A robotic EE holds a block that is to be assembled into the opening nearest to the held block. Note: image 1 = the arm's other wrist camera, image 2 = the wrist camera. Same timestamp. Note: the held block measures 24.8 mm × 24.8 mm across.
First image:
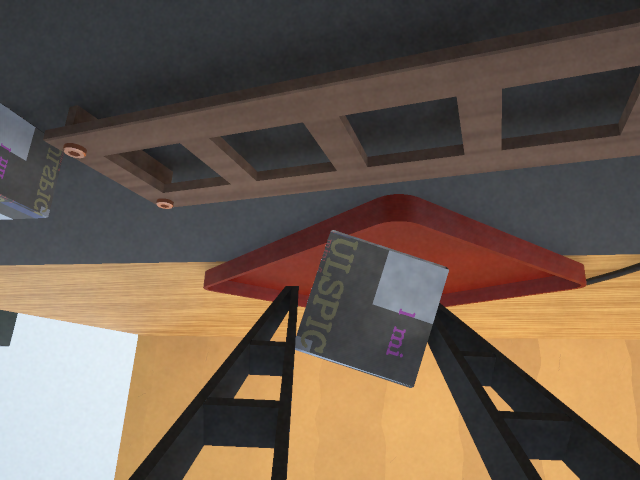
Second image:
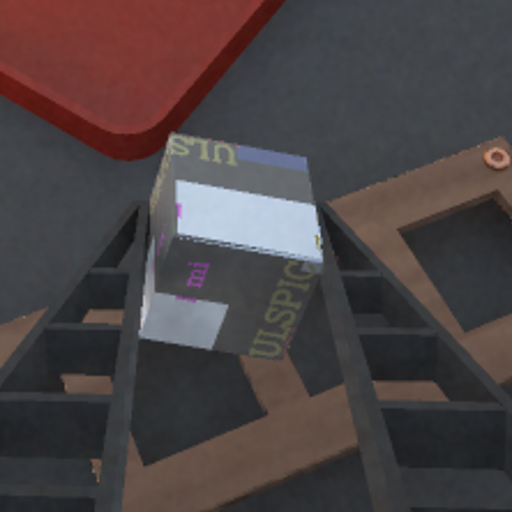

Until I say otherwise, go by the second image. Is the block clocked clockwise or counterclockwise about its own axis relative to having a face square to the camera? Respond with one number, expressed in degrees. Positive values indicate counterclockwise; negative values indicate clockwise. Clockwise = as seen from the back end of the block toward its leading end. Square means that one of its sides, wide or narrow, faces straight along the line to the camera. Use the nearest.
18
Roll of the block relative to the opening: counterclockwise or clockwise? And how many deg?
Clockwise, 23°
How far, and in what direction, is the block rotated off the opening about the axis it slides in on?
23 degrees clockwise
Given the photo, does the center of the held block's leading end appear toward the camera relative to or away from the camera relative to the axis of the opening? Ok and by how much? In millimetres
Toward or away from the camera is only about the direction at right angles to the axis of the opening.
Away, 2.6 mm
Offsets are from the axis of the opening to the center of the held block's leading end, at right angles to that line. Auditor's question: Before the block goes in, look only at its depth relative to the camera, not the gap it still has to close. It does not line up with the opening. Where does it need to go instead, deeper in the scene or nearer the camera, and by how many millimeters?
Nearer the camera, 2.6 mm
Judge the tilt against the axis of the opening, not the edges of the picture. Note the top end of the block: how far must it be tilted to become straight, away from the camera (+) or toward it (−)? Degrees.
-13°
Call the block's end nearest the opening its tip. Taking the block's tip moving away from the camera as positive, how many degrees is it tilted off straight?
-13°
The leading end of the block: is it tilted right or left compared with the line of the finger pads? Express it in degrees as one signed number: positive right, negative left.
-15
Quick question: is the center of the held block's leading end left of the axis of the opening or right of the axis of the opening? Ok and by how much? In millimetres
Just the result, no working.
Right, 5.4 mm
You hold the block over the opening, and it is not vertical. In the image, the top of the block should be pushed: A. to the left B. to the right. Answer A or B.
A
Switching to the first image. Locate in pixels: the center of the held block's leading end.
[381, 252]
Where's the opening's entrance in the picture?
[405, 136]
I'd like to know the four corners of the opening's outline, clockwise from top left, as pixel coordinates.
[338, 116], [456, 96], [464, 155], [367, 167]
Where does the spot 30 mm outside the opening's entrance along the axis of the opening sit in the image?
[407, 256]
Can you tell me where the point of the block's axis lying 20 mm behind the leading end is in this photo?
[354, 337]
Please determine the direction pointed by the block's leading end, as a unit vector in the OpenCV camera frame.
[0.31, -0.95, 0.09]
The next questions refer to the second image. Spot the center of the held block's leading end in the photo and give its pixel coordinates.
[207, 293]
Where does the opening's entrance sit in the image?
[180, 378]
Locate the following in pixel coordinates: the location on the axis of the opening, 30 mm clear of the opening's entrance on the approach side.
[177, 303]
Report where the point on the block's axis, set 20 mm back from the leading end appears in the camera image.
[236, 213]
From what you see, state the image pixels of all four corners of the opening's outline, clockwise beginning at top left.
[97, 344], [213, 299], [269, 414], [144, 467]
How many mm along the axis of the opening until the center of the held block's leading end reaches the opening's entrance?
28.5 mm
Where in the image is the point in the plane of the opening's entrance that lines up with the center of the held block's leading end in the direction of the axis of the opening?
[207, 365]
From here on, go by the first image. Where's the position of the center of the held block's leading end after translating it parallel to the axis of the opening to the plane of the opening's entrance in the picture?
[381, 141]
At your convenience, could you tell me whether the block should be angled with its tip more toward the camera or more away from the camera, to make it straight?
Away
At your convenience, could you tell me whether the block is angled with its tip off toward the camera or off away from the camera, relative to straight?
Toward
